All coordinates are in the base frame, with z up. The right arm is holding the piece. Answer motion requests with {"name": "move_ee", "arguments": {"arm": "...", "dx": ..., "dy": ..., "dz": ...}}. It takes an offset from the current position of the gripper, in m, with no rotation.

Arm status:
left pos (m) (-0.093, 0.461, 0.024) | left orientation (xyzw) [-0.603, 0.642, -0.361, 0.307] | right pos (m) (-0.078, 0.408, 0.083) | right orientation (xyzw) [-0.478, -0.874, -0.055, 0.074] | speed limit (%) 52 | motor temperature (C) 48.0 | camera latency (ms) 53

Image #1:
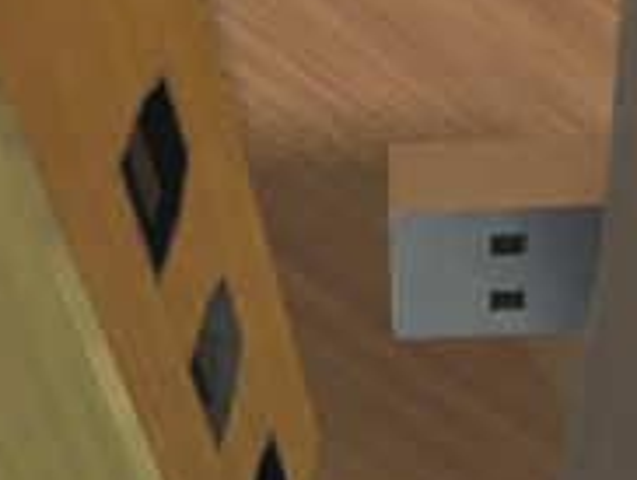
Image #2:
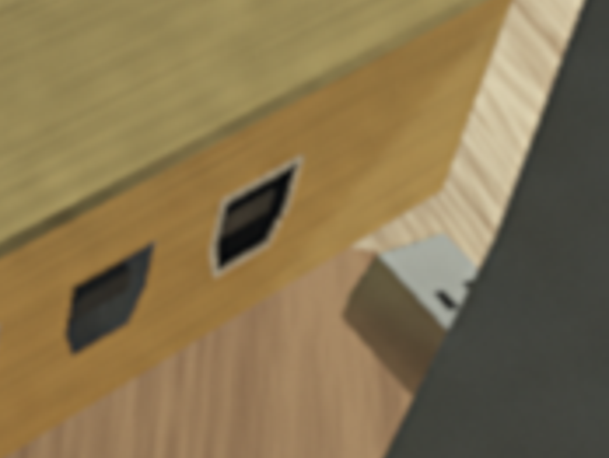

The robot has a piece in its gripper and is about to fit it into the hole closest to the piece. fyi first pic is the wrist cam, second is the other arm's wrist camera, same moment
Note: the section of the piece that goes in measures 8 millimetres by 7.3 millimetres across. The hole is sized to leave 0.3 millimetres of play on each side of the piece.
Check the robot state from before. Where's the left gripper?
(-0.093, 0.461, 0.024)

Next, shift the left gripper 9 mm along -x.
{"name": "move_ee", "arguments": {"arm": "left", "dx": -0.009, "dy": 0.000, "dz": 0.000}}
